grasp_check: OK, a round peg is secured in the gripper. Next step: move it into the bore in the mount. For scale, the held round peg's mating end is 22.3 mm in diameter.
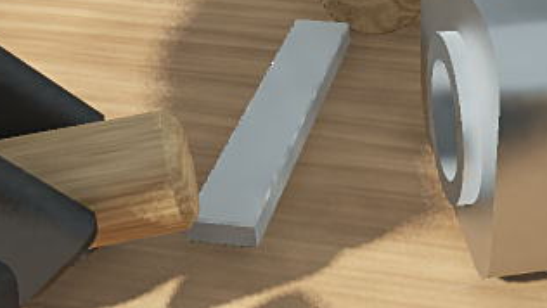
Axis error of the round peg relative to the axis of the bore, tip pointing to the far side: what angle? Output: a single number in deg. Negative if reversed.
-3.2

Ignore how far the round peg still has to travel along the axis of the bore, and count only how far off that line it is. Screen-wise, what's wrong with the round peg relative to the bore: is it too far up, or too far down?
It's too far down on the screen.

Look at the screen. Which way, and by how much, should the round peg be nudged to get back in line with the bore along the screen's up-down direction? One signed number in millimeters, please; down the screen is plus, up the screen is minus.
-4 mm

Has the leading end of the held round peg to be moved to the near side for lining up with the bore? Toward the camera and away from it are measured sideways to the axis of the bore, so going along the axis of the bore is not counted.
No

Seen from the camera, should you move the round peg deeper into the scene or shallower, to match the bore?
Deeper

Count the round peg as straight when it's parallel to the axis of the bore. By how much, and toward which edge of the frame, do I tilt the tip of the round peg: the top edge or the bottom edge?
4.5° toward the bottom edge

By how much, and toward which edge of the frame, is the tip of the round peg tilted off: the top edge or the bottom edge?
4.5° toward the top edge

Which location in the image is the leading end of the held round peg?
[187, 167]

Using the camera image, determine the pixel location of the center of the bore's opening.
[444, 120]

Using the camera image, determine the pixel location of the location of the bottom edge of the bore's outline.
[450, 180]

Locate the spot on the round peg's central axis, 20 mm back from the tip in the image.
[78, 188]

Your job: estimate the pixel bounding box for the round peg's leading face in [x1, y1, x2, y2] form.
[174, 118, 199, 216]

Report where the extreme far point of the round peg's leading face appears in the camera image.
[193, 166]

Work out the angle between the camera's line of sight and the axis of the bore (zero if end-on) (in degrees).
79.3 degrees

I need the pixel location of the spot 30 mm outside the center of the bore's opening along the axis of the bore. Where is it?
[295, 136]

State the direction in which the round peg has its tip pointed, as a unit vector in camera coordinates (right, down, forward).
[0.98, -0.20, 0.08]

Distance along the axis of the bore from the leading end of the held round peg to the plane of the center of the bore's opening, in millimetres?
51 mm

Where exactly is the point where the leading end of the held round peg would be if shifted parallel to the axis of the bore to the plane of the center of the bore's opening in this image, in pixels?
[455, 138]
